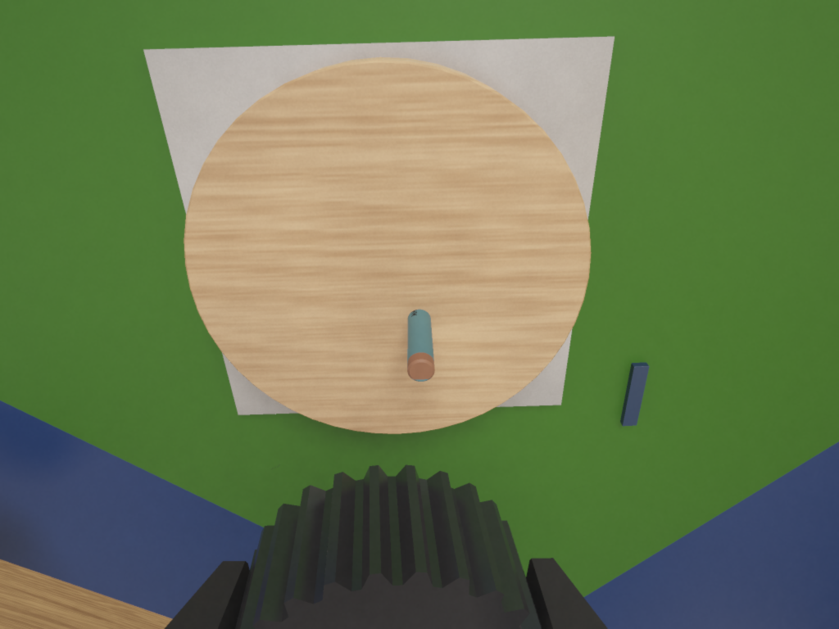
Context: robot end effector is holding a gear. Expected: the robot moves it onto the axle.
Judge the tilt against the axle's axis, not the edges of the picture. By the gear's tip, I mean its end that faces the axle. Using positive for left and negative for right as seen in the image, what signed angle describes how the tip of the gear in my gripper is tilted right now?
4.0°
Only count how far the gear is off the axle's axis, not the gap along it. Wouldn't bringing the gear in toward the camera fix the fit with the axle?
No
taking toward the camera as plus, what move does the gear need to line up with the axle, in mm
-8.0 mm
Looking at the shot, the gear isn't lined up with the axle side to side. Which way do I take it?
Right
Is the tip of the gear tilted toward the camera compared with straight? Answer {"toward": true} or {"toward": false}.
{"toward": false}
